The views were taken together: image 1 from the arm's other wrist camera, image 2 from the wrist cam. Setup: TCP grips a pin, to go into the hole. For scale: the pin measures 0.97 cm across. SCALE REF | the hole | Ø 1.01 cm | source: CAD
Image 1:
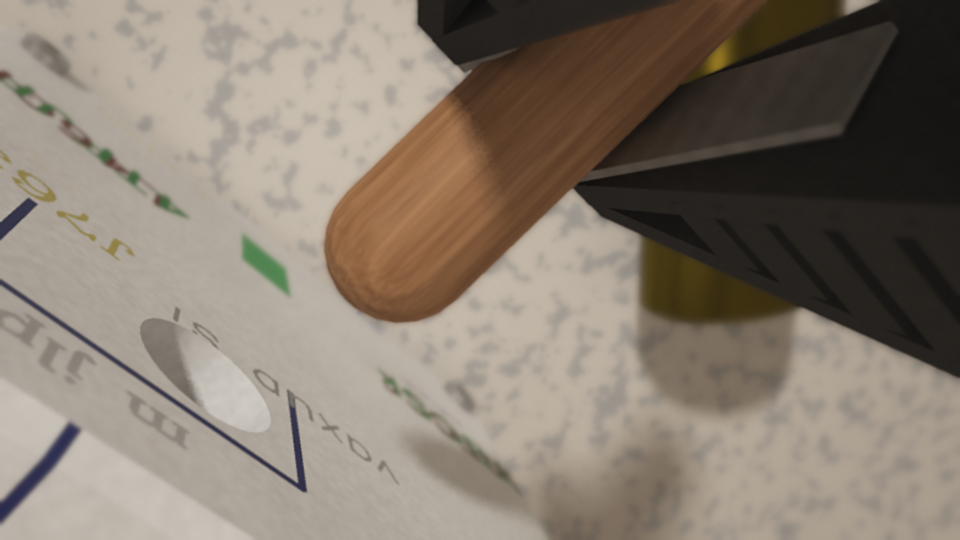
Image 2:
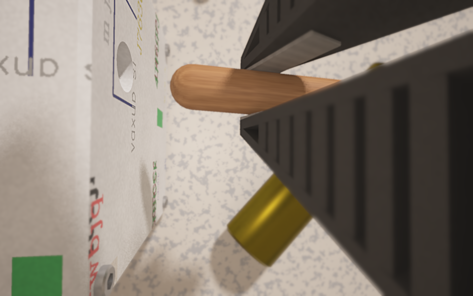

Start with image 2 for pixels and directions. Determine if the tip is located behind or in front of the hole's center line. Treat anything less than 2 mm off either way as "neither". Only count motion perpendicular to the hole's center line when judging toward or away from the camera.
neither
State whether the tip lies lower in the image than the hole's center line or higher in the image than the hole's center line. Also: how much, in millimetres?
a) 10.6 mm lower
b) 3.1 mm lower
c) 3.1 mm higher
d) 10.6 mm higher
b
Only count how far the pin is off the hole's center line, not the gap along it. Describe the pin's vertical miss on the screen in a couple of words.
Too far down
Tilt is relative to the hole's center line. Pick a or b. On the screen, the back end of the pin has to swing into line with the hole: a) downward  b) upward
b
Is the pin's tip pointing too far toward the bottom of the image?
No
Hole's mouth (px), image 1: (208, 374)
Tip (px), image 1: (347, 299)
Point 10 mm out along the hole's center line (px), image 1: (318, 257)
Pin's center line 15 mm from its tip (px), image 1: (517, 134)
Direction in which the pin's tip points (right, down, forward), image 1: [-0.72, 0.69, 0.00]
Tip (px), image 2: (170, 85)
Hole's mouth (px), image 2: (125, 67)
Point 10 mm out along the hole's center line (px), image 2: (174, 70)
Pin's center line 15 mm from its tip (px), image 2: (239, 91)
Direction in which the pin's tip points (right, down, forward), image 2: [-0.99, -0.06, -0.13]
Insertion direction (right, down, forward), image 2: [-0.99, -0.01, -0.13]
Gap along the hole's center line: 9.2 mm
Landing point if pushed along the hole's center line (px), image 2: (125, 83)
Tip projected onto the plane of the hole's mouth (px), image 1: (248, 403)
